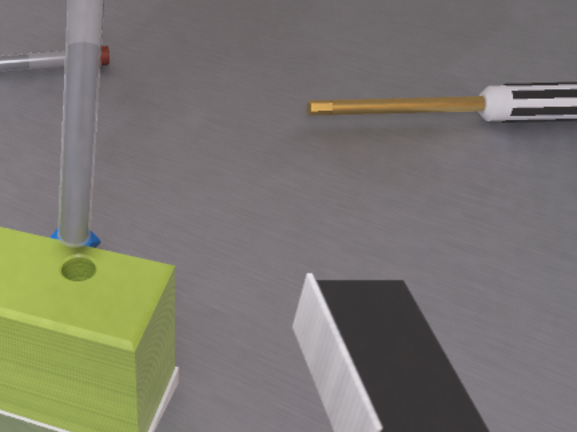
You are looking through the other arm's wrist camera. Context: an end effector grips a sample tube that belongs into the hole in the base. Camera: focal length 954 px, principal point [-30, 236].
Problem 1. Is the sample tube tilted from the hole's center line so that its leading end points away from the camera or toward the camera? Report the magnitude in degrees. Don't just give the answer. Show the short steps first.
Leading end at [73, 240]
50 mm back along its center line: [82, 62]
If it were straight, that would be at [59, 84]
The difference has a component of 25.9 px away from the camera
At about 2.26 px/mm, that's 25.9 / 2.26 = 11.5 mm
Its rear end leans asin(11.5 / 50) = 13° that way, so its leading end points toward the camera
Answer: Toward, 13°
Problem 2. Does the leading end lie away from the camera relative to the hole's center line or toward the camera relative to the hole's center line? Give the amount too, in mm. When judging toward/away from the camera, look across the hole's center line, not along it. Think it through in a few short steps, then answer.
Leading end at [73, 240], hole at [78, 267]
Gap along the axis ≈ 10.8 mm
Pushed straight in, it lands at [76, 268]
Its miss has a component of 1.2 px toward the camera
Scale that way ≈ 2.5 px/mm
Offset = 1.2 / 2.5 = 0.5 mm
Answer: Toward, 0.5 mm
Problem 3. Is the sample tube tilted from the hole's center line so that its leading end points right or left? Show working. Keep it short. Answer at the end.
Leading end at [73, 240]
50 mm back along its center line: [82, 62]
If it were straight, that would be at [59, 84]
The difference has a component of 26.3 px right
At about 4.19 px/mm, that's 26.3 / 4.19 = 6.3 mm
Its rear end leans asin(6.3 / 50) = 7° that way, so its leading end points left
Answer: Left
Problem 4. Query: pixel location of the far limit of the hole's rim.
[77, 255]
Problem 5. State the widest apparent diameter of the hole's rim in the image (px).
35 px
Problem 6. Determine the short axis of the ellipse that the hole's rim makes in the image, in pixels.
24 px
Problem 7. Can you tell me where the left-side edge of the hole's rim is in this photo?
[61, 269]
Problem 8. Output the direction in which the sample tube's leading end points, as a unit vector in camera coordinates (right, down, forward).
[0.01, 0.88, 0.48]
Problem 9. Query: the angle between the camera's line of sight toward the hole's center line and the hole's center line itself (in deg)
46°
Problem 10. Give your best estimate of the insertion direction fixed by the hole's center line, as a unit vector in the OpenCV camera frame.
[0.14, 0.74, 0.66]
